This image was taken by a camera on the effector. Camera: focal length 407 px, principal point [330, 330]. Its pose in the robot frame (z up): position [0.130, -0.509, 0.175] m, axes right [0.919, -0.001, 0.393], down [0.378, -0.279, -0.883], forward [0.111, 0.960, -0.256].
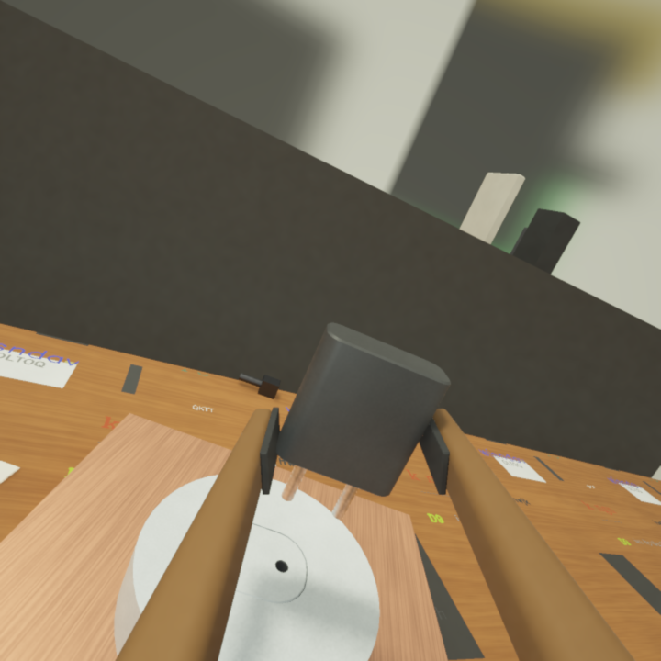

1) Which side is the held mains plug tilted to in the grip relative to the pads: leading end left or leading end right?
Left
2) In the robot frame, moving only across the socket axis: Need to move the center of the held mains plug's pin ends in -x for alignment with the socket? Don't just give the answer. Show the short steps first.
Move right ≈ -9.2 mm, along [0.97, -0.23, 0.00]
Move away from the camera ≈ 6.3 mm, along [0.23, 0.97, 0.00]
x: -9.2 × 0.97 + 6.3 × 0.23 = -7.5 mm
So: Yes
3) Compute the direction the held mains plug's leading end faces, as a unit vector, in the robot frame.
[0.00, 0.00, -1.00]
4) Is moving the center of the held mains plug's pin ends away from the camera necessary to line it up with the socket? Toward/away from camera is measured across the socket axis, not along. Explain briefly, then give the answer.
Leading end at [312, 506], socket at [259, 558]
Gap along the axis ≈ 36.6 mm
Pushed straight in, it lands at [274, 583]
Its miss has a component of 13.7 px towards the camera
Scale that way ≈ 2.19 px/mm
Offset = 13.7 / 2.19 = 6.3 mm
So: Yes
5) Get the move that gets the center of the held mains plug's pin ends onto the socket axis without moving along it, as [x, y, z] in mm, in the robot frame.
[-7.5, 8.2, 0.0]
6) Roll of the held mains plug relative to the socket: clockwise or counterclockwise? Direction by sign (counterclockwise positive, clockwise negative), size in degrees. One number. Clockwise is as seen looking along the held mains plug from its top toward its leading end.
0
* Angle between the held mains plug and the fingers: 90°
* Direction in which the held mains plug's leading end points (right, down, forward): [-0.39, 0.88, 0.25]
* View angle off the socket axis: 45°
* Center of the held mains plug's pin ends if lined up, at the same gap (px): [294, 484]
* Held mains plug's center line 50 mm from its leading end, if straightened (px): [372, 384]
